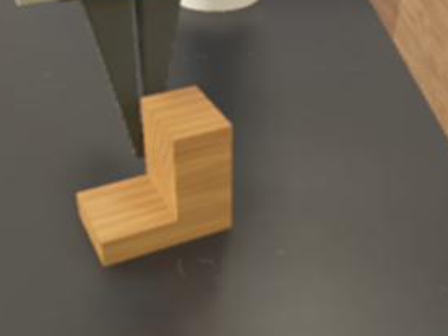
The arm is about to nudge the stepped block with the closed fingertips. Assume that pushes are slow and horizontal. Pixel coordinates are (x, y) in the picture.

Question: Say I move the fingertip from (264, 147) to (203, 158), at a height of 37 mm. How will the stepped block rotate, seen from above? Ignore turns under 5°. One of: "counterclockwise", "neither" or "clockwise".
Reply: neither
